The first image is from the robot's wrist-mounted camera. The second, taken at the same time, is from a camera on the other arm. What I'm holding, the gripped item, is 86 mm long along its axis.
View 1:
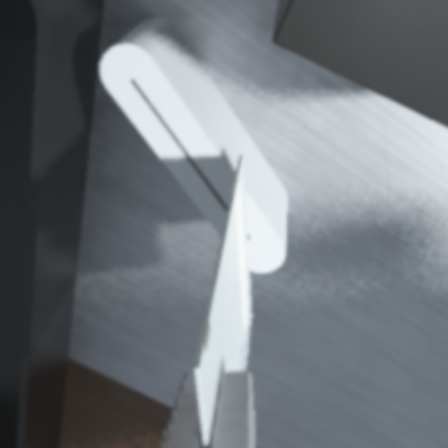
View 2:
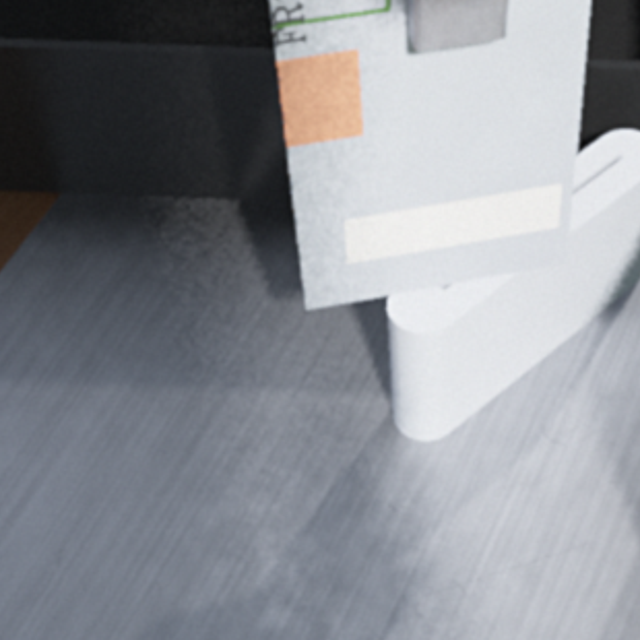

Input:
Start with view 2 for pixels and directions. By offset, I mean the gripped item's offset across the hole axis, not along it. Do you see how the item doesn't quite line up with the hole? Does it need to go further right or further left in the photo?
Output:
It needs to go further right.
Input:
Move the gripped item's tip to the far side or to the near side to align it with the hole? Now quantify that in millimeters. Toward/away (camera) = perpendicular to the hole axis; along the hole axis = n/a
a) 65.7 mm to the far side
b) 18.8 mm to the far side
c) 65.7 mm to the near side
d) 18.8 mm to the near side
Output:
b
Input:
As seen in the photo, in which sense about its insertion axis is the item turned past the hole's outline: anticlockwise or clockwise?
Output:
clockwise
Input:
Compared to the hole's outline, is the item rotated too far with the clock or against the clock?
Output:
with
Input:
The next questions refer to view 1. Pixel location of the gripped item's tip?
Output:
(246,241)
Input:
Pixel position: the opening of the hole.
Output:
(194,165)
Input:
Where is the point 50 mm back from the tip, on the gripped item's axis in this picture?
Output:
(230,352)
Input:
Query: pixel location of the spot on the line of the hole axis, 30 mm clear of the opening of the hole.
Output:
(175,215)
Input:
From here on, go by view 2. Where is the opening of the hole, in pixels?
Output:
(535,219)
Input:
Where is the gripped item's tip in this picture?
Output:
(437,285)
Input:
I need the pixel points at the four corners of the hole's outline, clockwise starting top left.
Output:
(442,284), (616,155), (621,159), (447,288)
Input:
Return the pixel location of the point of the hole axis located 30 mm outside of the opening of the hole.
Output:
(541,116)
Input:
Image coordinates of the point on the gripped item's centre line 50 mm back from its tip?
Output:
(436,105)
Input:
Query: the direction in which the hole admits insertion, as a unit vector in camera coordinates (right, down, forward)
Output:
[-0.02, 0.61, 0.79]
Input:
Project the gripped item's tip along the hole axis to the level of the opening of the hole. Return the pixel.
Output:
(437,285)
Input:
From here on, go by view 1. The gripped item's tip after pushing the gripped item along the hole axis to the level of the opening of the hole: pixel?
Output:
(246,241)
